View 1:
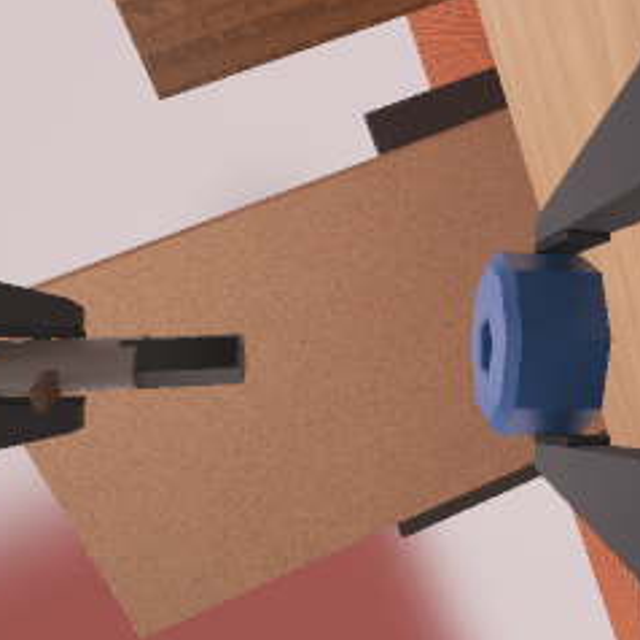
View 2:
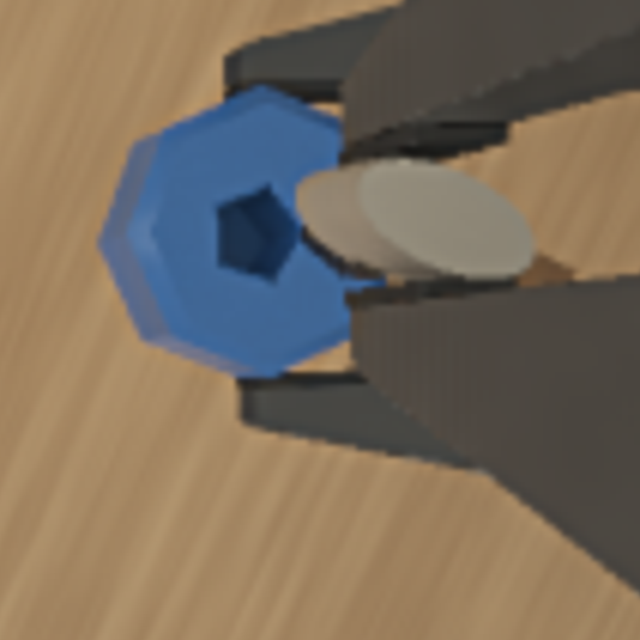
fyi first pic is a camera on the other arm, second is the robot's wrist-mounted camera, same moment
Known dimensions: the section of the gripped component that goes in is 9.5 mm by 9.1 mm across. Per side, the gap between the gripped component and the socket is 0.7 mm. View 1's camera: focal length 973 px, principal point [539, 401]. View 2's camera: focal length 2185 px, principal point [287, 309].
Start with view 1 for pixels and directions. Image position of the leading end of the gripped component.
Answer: [241, 356]
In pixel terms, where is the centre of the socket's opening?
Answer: [485, 346]
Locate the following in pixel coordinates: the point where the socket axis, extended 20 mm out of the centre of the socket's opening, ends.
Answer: [380, 344]
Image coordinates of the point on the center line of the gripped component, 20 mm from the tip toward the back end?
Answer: [128, 361]
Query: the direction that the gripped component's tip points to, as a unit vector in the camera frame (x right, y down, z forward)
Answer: [0.99, -0.05, 0.13]
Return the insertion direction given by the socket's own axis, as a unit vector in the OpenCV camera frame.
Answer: [0.96, 0.00, 0.27]
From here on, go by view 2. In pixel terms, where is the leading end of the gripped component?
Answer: [345, 227]
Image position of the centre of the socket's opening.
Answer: [259, 233]
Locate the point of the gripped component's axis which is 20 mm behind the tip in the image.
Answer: [384, 224]
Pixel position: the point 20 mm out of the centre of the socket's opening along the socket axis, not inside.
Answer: [309, 221]
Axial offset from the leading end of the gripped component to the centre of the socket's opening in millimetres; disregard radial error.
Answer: 44.7 mm
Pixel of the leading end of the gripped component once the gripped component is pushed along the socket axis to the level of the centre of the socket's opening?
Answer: [225, 254]
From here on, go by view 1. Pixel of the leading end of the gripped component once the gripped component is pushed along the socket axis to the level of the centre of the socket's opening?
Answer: [480, 359]
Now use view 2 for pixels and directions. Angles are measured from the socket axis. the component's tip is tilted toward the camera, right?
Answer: no
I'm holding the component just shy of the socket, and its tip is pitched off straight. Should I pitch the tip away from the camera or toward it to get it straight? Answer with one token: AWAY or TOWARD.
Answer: TOWARD
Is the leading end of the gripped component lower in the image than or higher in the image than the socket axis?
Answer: Lower
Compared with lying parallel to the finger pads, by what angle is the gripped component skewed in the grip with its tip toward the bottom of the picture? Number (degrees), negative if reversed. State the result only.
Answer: -3
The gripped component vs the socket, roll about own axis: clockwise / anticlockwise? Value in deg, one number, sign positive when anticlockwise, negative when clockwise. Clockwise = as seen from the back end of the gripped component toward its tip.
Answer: -25
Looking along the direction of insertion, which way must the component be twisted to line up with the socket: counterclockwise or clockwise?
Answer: counterclockwise
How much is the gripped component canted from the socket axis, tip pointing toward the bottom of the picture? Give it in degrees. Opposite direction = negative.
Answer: -1
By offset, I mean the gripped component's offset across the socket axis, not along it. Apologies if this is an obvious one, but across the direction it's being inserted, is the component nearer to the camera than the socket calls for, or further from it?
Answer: nearer
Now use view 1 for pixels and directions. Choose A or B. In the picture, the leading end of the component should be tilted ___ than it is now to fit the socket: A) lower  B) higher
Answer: A
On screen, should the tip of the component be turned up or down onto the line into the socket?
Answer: down
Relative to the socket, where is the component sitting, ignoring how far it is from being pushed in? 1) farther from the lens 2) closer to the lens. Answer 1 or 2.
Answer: 1
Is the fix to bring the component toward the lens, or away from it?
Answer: Toward the lens, 4.1 mm.
